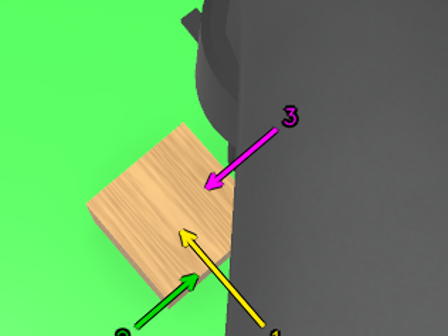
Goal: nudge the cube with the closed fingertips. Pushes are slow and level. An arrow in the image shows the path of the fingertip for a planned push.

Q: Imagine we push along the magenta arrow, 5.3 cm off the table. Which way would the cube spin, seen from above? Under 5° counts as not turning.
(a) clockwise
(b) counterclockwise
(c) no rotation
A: c
